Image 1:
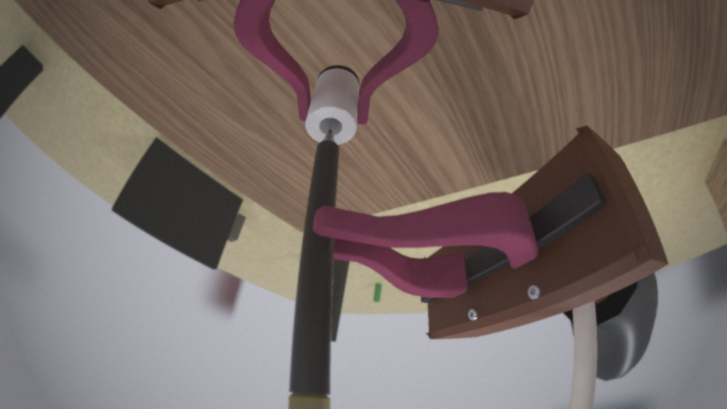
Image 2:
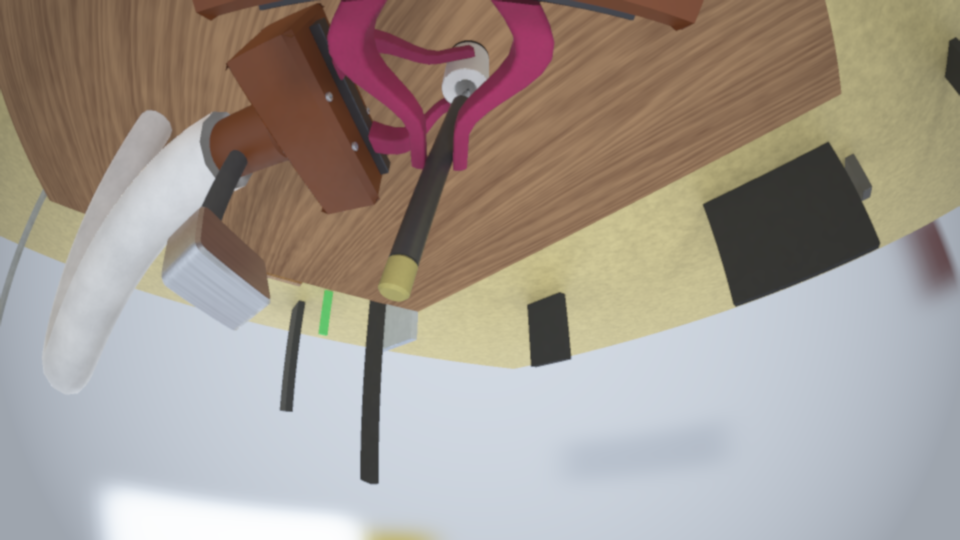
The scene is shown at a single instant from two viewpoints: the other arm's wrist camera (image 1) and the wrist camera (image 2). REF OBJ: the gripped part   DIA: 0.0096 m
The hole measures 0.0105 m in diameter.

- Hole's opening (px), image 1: [330, 127]
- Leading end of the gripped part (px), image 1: [330, 130]
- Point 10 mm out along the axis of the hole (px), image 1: [328, 142]
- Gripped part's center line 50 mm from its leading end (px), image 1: [320, 216]
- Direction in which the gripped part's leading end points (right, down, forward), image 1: [-0.03, -0.75, 0.66]
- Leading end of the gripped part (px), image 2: [468, 89]
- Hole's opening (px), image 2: [465, 88]
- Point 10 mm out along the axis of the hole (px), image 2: [464, 98]
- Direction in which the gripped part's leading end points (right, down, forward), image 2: [0.17, -0.83, 0.53]
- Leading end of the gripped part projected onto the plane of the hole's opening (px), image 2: [468, 88]
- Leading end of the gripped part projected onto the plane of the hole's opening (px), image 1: [330, 129]
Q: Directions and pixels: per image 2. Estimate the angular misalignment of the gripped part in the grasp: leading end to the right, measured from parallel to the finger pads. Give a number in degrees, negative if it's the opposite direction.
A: 9
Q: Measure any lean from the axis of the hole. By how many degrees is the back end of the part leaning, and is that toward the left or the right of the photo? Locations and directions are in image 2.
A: 9°, toward the left.
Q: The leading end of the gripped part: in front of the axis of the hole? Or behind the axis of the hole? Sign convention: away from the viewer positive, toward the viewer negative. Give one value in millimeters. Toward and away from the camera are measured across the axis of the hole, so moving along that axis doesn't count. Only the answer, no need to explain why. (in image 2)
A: -0.2
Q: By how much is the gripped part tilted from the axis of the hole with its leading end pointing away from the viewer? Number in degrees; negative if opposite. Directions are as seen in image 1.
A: 9
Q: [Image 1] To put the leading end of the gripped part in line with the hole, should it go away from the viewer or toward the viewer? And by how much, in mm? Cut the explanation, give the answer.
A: Toward, 1.5 mm
